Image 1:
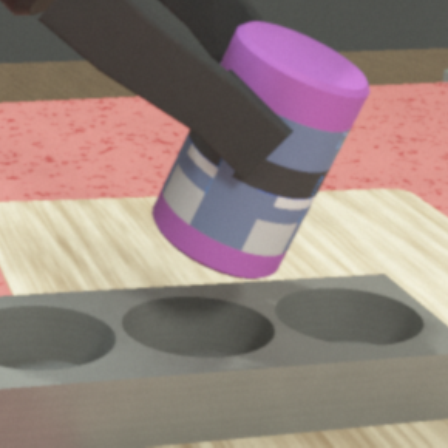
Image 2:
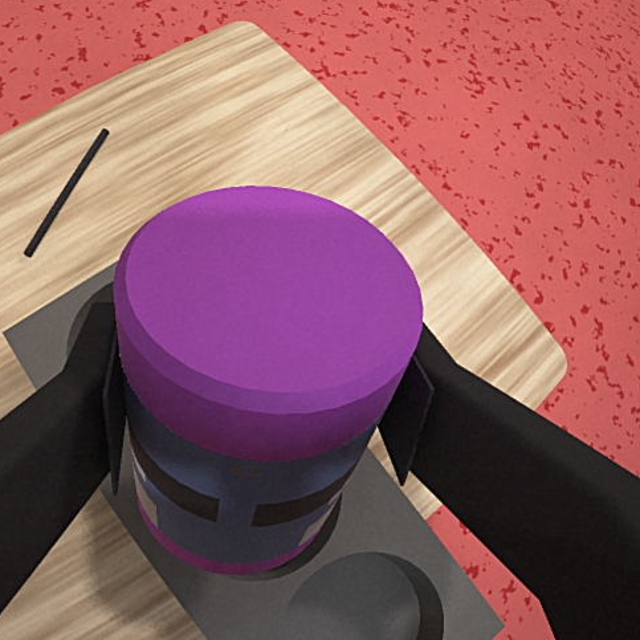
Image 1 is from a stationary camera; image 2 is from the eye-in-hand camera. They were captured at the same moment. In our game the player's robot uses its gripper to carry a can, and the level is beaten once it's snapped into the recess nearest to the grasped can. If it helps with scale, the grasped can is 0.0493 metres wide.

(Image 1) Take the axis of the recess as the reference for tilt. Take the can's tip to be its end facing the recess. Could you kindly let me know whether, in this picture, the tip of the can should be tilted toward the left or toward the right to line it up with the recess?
The tip should be tilted toward the right.
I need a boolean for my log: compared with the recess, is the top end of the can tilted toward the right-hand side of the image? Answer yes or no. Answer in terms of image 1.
yes
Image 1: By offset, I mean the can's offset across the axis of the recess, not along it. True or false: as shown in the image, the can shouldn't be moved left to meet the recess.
False
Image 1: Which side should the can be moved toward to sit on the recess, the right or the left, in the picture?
left
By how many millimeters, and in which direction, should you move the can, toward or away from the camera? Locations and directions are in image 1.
9 mm toward the camera
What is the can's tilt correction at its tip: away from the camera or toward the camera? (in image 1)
The tip needs 6° toward the camera.
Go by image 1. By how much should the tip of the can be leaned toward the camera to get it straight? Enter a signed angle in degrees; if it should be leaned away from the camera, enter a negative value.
6°
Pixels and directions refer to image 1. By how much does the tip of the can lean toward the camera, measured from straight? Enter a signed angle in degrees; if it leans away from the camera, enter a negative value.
-6°
